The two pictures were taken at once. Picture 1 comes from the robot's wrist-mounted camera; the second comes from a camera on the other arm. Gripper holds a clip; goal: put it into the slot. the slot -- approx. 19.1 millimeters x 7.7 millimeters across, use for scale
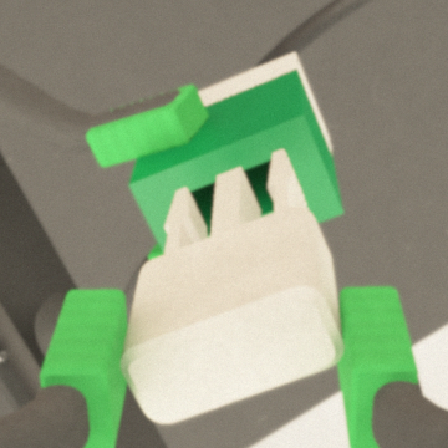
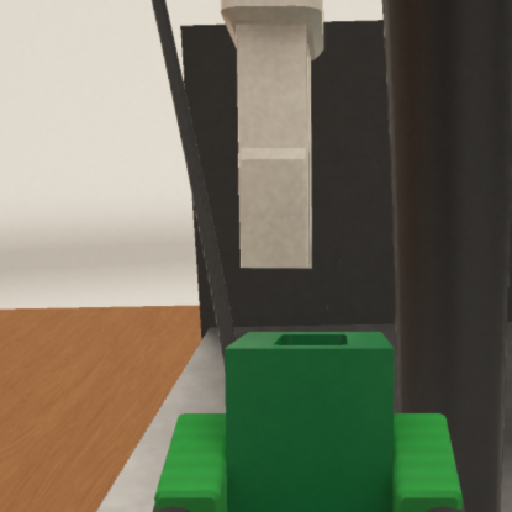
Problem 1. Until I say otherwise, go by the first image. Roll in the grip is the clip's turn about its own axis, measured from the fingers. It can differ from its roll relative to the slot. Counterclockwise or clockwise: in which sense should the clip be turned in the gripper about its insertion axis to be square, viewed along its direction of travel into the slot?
Clockwise
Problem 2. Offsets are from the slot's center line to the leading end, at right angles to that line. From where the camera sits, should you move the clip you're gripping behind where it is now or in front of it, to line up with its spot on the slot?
Behind
